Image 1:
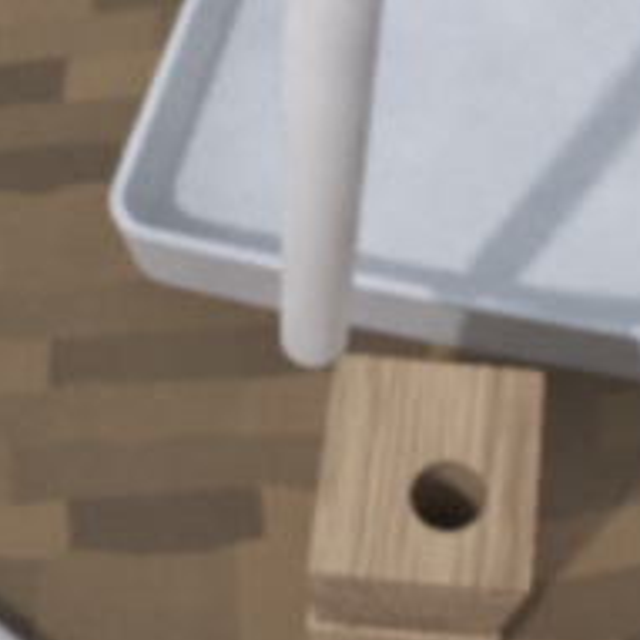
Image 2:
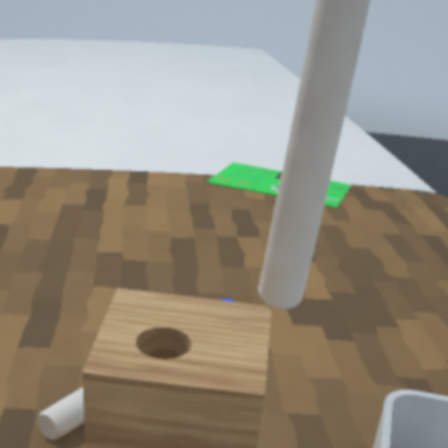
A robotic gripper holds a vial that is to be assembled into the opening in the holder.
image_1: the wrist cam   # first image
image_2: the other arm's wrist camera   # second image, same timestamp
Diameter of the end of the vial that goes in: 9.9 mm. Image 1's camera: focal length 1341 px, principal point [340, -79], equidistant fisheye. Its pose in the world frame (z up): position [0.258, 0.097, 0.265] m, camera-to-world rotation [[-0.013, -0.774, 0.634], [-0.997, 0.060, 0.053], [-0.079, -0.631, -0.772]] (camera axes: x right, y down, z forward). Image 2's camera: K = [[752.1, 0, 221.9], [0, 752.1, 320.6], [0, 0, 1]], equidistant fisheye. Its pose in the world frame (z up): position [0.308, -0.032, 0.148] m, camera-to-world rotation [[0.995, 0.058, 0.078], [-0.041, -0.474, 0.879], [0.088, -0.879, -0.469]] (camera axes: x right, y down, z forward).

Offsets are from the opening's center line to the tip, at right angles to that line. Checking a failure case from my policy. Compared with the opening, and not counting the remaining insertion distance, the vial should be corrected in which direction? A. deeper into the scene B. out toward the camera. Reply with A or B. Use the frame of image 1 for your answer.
B

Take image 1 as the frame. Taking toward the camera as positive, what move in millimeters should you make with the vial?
22.6 mm

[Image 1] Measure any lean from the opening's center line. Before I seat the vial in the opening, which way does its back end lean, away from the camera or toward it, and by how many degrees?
Away from the camera, by 4 degrees.

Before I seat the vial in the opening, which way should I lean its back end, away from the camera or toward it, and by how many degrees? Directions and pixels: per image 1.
Toward the camera, by 4 degrees.

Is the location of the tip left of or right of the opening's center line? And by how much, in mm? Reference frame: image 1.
21.7 mm left

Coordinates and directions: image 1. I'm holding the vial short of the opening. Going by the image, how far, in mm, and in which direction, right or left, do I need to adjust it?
21.7 mm, right
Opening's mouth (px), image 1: [447, 495]
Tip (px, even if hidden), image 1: [313, 339]
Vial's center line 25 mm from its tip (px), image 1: [318, 263]
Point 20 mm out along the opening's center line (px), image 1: [459, 458]
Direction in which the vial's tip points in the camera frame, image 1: [-0.04, 0.67, 0.74]
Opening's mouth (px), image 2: [163, 342]
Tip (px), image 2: [279, 297]
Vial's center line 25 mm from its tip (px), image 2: [301, 195]
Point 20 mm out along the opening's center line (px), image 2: [167, 252]
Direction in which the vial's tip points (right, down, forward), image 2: [-0.14, 0.81, 0.57]
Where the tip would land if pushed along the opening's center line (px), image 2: [279, 298]
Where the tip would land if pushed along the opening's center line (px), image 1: [313, 340]
